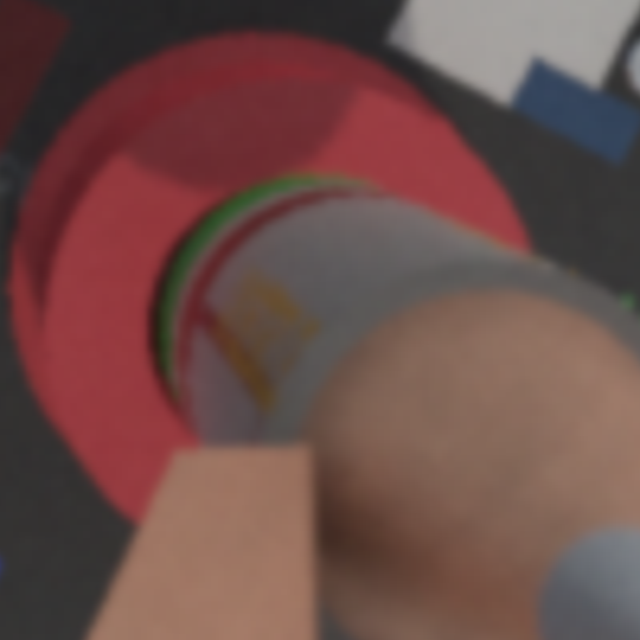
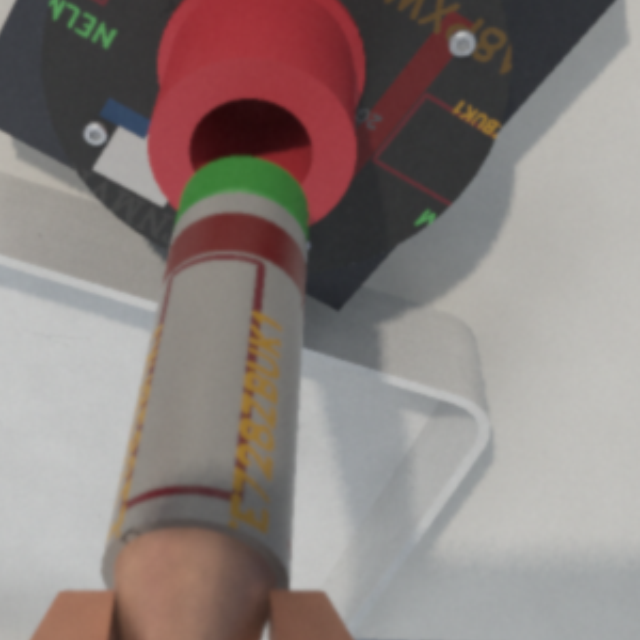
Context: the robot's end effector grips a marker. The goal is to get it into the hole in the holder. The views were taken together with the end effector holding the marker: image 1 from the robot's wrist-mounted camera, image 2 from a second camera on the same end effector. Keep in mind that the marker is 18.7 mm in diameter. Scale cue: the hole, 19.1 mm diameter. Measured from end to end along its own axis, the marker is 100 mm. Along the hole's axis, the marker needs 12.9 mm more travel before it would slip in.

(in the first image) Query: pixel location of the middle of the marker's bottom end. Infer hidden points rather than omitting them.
(314, 328)

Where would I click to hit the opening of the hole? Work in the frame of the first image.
(294, 327)

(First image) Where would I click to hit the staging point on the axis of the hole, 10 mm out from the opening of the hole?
(310, 347)

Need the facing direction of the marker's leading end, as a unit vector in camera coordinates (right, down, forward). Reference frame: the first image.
[-0.09, 0.04, 1.00]

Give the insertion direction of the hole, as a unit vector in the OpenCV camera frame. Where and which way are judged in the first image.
[-0.08, 0.02, 1.00]

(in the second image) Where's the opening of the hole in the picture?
(250, 153)

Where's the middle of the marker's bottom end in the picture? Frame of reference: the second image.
(244, 207)

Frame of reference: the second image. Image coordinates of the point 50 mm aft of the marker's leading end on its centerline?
(209, 467)

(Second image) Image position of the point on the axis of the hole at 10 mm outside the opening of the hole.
(246, 188)

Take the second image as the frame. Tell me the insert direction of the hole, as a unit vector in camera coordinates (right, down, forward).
[0.11, -0.60, 0.79]

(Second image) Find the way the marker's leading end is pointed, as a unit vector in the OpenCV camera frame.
[0.11, -0.61, 0.78]

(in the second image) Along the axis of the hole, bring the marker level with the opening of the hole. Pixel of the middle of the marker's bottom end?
(249, 162)

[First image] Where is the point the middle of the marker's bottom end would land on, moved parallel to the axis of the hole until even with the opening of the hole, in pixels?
(294, 304)

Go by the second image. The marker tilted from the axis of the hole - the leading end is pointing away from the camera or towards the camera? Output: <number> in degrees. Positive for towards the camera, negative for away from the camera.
1

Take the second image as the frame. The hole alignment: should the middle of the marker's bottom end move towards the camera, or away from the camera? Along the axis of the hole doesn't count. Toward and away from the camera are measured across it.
Towards

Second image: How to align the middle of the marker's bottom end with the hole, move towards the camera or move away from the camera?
Towards
